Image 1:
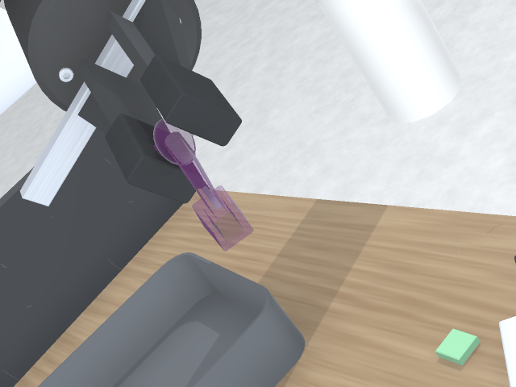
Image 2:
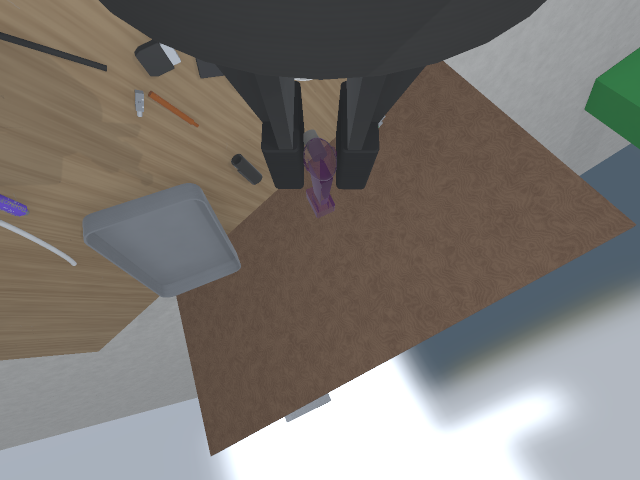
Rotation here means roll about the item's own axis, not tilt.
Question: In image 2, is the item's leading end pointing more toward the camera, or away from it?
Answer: away
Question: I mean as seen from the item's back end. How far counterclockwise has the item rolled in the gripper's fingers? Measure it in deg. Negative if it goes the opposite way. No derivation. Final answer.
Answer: 25.6
